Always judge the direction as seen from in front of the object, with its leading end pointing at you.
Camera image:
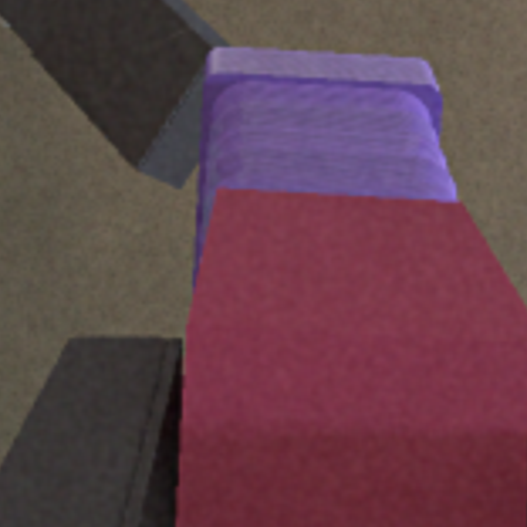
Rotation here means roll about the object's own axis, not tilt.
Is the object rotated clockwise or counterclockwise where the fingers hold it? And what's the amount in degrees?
4° counterclockwise
